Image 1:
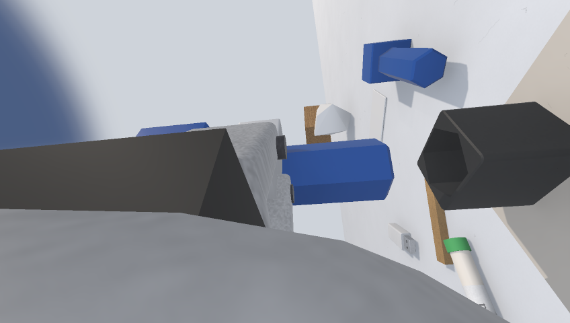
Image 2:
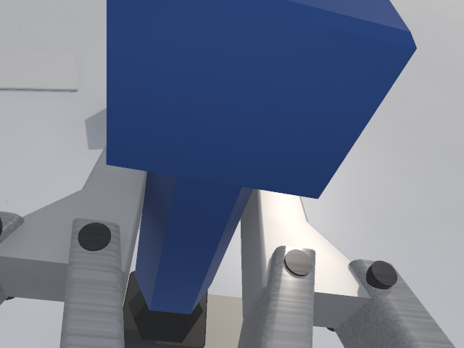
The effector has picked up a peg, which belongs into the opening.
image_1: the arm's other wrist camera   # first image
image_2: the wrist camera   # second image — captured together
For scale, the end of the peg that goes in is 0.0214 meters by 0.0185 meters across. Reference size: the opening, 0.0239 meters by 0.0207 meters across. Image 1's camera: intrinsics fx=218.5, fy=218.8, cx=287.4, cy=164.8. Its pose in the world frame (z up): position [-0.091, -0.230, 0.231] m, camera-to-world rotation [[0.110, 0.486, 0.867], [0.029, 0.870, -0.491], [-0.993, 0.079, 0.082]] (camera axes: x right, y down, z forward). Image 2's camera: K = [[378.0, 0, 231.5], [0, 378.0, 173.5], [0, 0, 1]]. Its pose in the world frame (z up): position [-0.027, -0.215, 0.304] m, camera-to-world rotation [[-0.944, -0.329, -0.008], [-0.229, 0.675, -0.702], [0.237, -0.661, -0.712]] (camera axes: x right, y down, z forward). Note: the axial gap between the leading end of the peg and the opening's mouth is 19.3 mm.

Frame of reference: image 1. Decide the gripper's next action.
It's lined up and straight, so push it straight in.
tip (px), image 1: (383, 167)
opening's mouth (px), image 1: (442, 161)
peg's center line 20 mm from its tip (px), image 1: (323, 172)
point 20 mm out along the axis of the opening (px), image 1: (380, 166)
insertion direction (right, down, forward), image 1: [0.99, -0.08, -0.08]
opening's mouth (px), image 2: (166, 307)
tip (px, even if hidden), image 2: (173, 281)
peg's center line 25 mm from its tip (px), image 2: (186, 232)
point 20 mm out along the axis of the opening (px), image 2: (174, 278)
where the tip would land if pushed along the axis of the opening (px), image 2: (165, 309)
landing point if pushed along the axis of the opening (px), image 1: (442, 163)

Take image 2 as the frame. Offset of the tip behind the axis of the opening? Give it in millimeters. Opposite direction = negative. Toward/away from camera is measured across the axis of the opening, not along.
-0.6

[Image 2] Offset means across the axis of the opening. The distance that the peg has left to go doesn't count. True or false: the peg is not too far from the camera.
True
